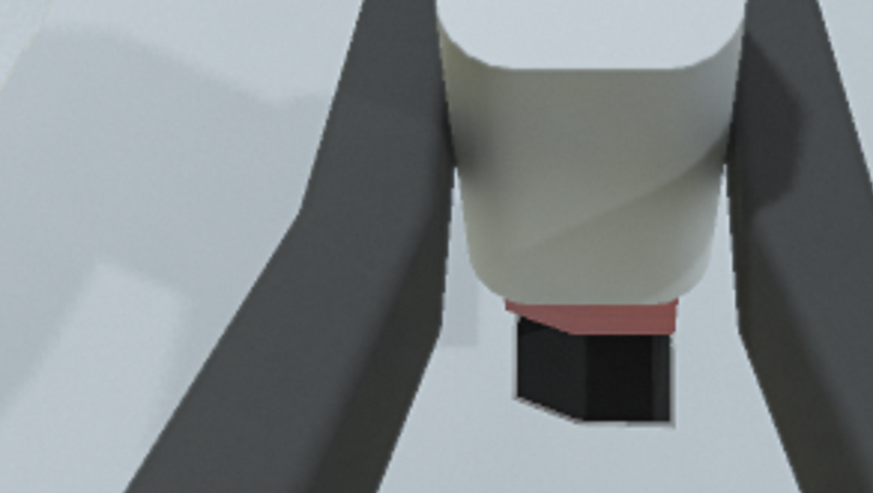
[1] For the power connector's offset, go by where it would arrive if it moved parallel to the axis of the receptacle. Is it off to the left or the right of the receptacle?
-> left
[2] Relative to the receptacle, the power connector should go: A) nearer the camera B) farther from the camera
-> B
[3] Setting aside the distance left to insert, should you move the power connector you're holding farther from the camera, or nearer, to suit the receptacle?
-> Farther
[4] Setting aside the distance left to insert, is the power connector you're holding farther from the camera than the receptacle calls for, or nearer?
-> Nearer
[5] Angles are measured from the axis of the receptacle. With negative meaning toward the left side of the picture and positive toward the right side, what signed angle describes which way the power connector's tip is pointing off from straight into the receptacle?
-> +5.6°
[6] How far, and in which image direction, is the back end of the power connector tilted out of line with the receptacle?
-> 5.6° to the left
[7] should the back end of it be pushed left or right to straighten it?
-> right
